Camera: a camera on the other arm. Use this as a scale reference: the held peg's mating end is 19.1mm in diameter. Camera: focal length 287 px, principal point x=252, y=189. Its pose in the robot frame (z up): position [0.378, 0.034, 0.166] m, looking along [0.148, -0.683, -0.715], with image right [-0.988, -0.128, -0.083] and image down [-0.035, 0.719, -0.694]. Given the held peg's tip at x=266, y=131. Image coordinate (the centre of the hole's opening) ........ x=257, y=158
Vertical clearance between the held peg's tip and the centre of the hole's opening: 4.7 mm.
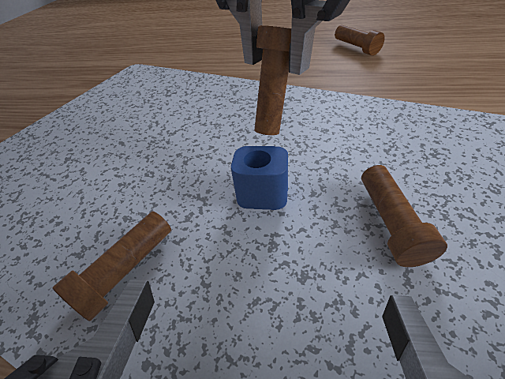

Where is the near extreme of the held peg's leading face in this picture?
x=268, y=135

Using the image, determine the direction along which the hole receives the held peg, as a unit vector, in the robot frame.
[0.00, 0.00, -1.00]

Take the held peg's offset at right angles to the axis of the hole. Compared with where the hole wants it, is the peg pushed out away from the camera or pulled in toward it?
Pushed out

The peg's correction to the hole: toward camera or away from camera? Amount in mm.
Toward camera, 26 mm.

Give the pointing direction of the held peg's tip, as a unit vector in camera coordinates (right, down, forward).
[-0.10, 0.89, 0.45]

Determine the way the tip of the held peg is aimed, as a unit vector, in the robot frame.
[0.14, 0.34, -0.93]

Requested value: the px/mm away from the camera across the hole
0.9

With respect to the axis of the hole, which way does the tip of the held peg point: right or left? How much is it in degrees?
11° left

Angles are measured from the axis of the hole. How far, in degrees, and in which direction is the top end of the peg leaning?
11° to the right

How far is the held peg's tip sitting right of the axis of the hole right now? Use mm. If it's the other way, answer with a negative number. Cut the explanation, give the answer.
8

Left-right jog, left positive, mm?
8 mm

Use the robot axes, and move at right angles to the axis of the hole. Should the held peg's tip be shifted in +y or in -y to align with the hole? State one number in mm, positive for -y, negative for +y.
-26

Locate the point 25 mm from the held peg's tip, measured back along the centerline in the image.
x=271, y=97

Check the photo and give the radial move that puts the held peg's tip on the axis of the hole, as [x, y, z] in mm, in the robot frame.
[4.5, 26.5, 0.0]

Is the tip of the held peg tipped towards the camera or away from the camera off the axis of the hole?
towards

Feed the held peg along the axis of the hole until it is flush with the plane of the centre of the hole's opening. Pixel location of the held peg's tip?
x=267, y=136
